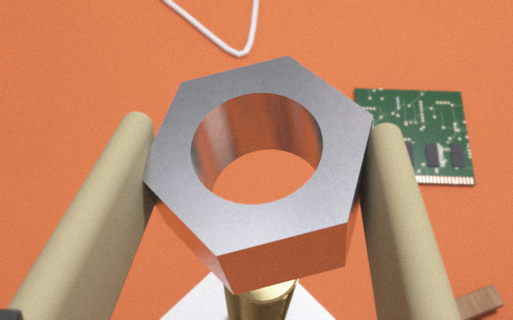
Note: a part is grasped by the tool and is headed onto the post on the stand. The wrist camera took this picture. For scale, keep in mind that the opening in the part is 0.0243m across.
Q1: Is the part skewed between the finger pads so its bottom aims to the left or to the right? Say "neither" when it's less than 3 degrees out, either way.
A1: Right
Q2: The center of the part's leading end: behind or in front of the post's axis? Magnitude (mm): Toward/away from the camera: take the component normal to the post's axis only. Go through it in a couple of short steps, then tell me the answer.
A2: Bottom at (266, 197), post at (261, 263)
Gap along the axis ≈ 49.8 mm
Pushed straight on, it lands at (261, 262)
Its miss has a component of 0.3 px away from the viewer
Scale that way ≈ 3.34 px/mm
Offset = 0.3 / 3.34 = 0.1 mm
=> Behind, 0.1 mm
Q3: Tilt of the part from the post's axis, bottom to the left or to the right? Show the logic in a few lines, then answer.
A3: Bottom at (266, 197)
20 mm back along its center line: (256, 146)
If it were straight, that would be at (270, 155)
The difference has a component of 15.0 px to the left
At about 5.5 px/mm, that's 15.0 / 5.5 = 2.7 mm
Its tail end leans asin(2.7 / 20) = 8° that way, so its bottom points to the right
=> Right
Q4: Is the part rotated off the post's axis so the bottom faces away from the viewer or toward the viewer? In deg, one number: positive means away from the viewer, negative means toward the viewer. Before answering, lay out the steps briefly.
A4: If it were straight, the part would be seen about 23° from end-on
It's seen about 28° from end-on
Its tail end leans 28 - 23 = 5° away from the viewer, so its bottom points toward the viewer
=> -5
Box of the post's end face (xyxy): [224, 228, 298, 300]
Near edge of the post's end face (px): (258, 300)
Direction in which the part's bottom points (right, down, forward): [0.12, 0.53, 0.84]
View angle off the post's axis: 16 degrees
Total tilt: 9 degrees
